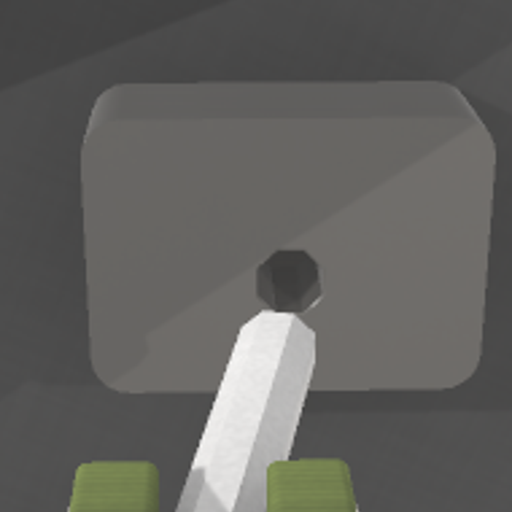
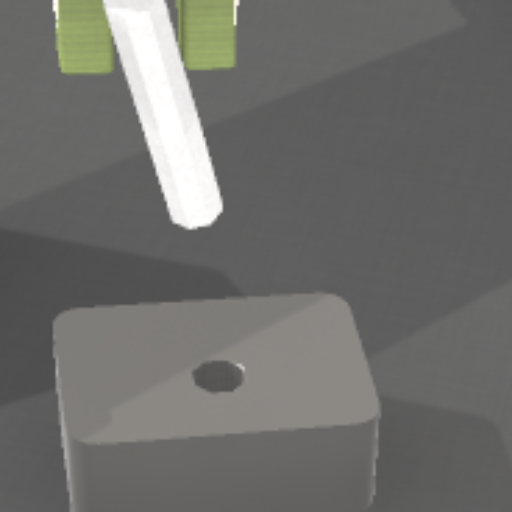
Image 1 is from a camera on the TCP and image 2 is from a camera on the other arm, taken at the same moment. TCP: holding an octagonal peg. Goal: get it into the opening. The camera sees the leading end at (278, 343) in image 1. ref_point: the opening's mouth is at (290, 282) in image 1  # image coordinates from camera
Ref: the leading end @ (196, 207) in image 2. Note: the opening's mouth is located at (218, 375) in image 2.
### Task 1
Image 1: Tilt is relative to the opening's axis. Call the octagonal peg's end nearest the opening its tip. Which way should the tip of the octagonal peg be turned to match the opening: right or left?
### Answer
Left

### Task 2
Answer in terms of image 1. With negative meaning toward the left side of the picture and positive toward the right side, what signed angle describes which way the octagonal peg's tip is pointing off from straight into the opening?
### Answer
+15°

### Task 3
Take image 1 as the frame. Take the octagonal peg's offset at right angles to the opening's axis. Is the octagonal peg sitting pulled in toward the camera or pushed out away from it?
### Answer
Pulled in toward the camera, 4 mm.

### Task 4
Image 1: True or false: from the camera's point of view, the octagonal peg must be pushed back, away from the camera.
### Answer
True

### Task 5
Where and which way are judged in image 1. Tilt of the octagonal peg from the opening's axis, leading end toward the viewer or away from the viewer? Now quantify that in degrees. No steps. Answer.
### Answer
Toward, 11 degrees

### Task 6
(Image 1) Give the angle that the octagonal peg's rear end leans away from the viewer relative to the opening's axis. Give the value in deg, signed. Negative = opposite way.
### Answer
+11
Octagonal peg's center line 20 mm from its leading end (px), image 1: (238, 470)
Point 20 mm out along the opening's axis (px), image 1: (300, 348)
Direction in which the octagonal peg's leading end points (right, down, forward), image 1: [0.20, -0.62, 0.76]
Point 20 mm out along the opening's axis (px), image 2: (218, 265)
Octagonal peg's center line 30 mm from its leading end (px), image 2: (148, 50)
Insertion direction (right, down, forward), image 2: [-0.08, 0.71, 0.70]
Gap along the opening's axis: 28 mm
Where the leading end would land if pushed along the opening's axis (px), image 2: (198, 361)
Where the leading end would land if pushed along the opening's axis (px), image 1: (267, 252)

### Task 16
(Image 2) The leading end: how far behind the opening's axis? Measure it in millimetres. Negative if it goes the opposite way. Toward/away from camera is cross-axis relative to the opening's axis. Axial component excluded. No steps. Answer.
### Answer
+3

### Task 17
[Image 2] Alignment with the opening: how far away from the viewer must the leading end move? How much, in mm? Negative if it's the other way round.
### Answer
-3
